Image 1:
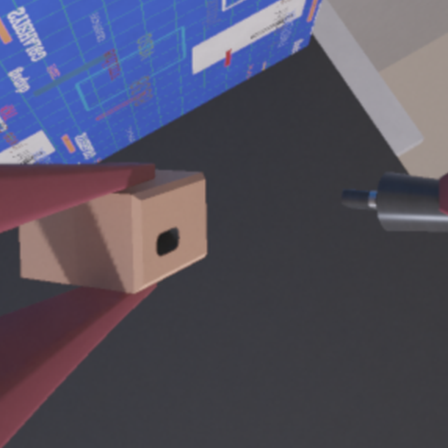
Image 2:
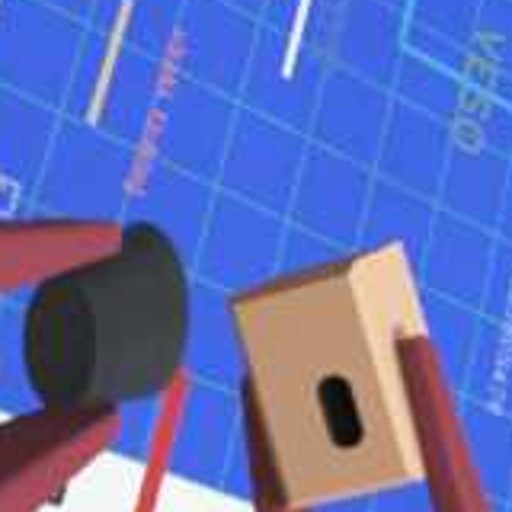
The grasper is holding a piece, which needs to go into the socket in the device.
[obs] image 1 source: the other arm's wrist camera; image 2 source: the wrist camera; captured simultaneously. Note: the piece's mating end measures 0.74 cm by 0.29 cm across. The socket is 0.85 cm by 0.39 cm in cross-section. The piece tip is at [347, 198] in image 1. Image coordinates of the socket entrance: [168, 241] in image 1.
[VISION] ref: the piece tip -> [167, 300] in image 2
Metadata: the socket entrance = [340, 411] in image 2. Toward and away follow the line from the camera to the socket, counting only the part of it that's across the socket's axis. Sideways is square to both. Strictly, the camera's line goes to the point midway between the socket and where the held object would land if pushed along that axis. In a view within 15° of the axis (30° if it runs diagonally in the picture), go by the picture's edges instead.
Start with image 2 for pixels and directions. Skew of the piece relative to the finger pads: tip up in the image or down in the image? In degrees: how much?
1 degree down

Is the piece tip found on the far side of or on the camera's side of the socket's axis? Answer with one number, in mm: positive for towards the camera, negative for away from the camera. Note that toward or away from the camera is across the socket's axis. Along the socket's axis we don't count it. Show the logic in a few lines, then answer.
Image 2: tip at [167, 300], socket at [340, 411]
Image 1: tip at [347, 198], socket at [168, 241]
Let g be the gap along the axis, d the offset away from image 2's camera, and s the offset downward in image 2
s ≈ -20.4 mm
In image 2 it looks 7.2 mm out along the axis: 0.31 g + 0.94 d + 0.16 s = 7.2
In image 1 it looks 32.7 mm out along the axis: 0.88 g - 0.23 d - 0.42 s = 32.7
Solving: g = 27.9 mm, d = 1.9 mm
Answer: -1.9

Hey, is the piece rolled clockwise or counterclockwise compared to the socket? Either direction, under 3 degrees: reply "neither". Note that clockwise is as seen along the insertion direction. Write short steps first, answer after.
Across its tip, its midline runs from [166, 334] to [167, 265]
Matched to the socket, that would run from [177, 333] to [157, 266]
So it's rolled about 18° clockwise
Answer: clockwise

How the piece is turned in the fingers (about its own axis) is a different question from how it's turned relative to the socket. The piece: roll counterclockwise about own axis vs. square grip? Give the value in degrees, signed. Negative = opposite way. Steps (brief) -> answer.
Across its tip, its midline runs from [166, 334] to [167, 265]
Square in the fingers, that would run from [166, 334] to [167, 265]
So it's rolled about 0°
Answer: 0

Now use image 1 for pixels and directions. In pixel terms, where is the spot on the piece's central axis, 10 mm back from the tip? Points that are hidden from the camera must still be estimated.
[400, 202]

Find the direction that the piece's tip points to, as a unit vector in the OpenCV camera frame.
[-0.87, -0.03, 0.48]

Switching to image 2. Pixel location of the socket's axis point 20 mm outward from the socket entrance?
[295, 447]

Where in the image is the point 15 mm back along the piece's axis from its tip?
[114, 320]

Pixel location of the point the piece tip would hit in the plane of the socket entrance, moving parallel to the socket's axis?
[245, 270]

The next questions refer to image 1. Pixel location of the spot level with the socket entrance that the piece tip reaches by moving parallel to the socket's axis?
[213, 189]

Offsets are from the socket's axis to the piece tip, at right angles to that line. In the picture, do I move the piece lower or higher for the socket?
Move it lower in the picture.

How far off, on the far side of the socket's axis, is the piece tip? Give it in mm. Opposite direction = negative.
17.4

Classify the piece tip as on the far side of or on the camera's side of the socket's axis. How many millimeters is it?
17.4 mm to the far side
